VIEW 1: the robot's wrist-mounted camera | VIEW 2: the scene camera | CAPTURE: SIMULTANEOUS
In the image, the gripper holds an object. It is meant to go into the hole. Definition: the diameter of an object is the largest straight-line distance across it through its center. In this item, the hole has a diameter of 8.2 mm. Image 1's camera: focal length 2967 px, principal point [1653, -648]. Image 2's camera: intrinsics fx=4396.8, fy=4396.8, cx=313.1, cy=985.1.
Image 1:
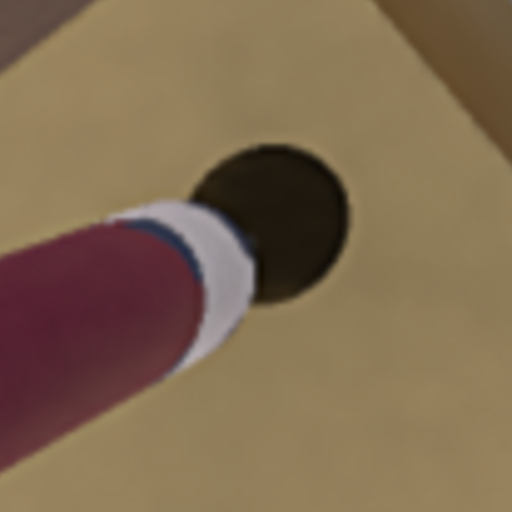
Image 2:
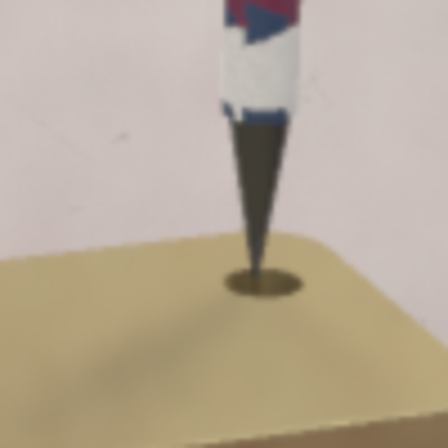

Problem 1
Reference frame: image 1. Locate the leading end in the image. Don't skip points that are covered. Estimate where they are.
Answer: [250, 246]

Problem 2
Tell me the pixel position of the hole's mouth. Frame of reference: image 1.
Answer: [266, 224]

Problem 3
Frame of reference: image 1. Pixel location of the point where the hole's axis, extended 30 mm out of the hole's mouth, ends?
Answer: [110, 293]

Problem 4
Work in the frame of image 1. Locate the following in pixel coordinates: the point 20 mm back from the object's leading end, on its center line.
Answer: [149, 291]

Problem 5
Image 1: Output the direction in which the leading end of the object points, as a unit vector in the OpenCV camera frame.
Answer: [-0.23, 0.18, 0.96]

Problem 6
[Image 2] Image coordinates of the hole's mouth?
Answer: [262, 282]

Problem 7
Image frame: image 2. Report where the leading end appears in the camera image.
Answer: [255, 275]

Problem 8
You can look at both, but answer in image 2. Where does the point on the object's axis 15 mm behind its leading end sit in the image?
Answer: [259, 131]

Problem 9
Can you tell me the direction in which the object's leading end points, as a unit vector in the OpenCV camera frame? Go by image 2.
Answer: [-0.03, 0.87, 0.50]

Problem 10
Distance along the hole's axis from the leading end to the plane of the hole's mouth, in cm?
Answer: 0.1 cm

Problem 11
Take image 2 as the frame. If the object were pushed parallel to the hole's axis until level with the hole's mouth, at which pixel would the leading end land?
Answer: [255, 285]

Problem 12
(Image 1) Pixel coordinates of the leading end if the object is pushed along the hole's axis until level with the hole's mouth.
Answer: [254, 243]

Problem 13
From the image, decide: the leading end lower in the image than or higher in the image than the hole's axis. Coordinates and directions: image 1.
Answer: lower

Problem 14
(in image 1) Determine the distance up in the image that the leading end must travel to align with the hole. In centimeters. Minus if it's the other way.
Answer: 0.1

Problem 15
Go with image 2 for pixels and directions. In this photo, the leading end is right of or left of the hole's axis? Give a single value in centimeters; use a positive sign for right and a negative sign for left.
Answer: -0.1

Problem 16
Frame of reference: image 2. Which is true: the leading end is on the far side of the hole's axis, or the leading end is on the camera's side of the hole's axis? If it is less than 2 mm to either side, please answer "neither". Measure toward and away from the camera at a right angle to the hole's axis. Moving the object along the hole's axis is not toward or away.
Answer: neither
